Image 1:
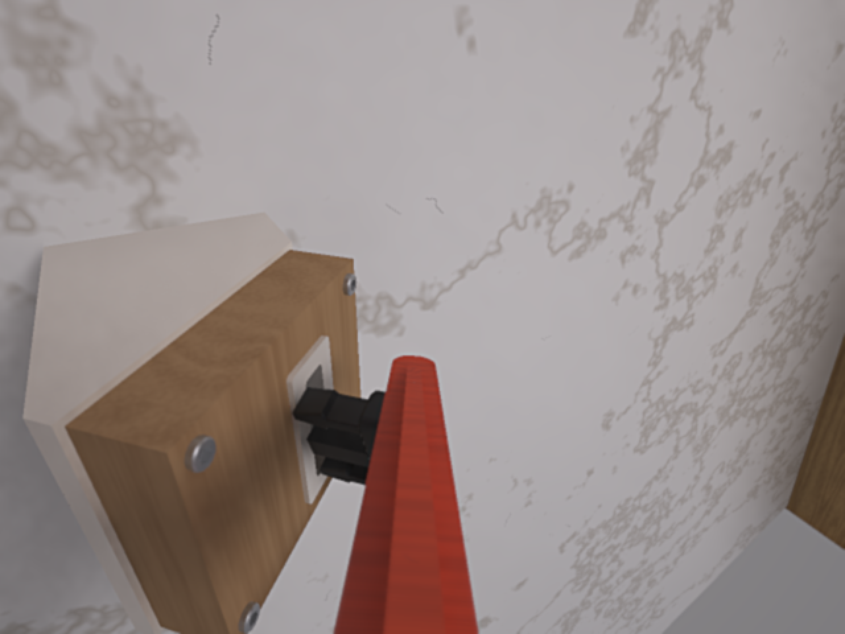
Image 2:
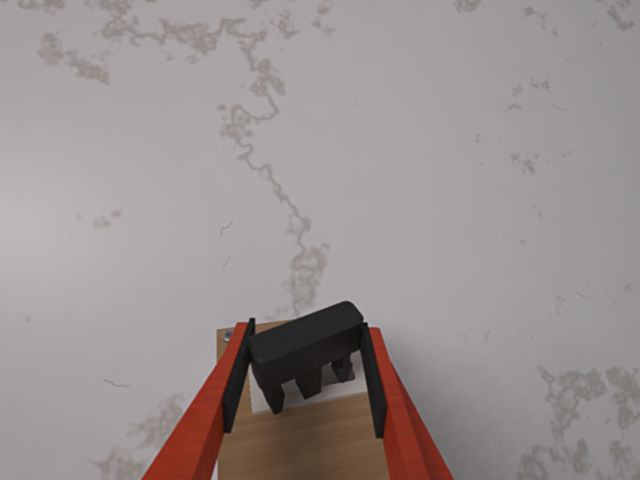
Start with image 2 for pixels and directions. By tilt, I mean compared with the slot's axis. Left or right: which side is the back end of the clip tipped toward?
Left
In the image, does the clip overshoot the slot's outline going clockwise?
No.
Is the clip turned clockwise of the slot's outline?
No.
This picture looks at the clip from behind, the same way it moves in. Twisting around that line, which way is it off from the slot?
Counterclockwise.
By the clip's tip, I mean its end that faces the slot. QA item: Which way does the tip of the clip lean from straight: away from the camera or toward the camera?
The tip leans 3° away from the camera.
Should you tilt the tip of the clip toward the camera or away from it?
toward
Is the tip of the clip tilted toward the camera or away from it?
away
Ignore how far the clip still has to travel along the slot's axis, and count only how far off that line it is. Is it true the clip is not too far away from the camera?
Yes
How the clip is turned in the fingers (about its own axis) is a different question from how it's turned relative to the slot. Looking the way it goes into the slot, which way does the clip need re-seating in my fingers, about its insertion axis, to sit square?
Clockwise
